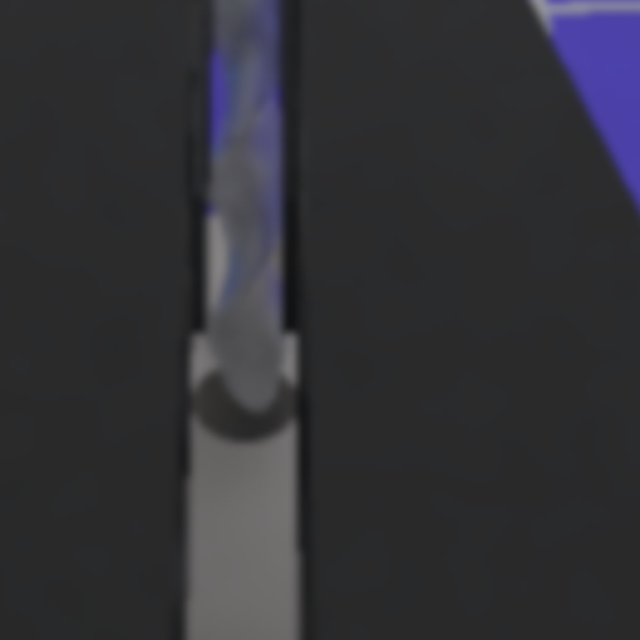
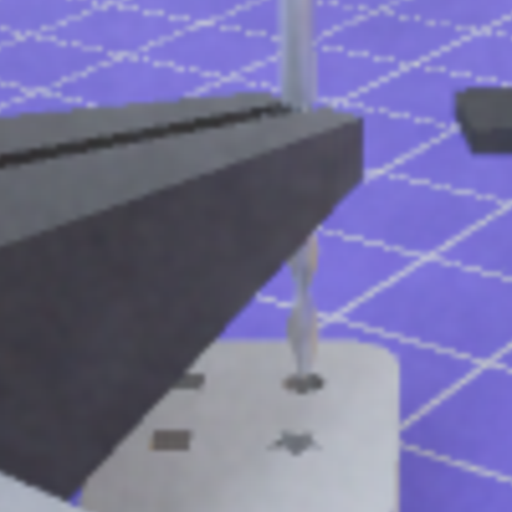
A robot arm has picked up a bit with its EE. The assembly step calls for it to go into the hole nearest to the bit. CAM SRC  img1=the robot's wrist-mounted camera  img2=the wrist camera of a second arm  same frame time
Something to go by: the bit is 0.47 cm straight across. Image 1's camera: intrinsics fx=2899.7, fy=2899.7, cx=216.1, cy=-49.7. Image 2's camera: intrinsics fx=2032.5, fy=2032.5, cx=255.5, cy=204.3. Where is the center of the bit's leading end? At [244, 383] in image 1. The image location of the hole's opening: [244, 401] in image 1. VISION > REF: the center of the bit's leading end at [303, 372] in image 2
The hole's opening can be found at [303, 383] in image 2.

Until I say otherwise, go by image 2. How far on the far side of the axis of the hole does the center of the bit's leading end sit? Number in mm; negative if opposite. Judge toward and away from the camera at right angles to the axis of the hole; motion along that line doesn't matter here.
0
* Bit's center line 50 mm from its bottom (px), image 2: [297, 25]
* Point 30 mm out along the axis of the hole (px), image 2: [300, 181]
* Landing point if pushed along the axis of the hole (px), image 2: [303, 383]
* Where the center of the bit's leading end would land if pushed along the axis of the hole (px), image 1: [244, 401]
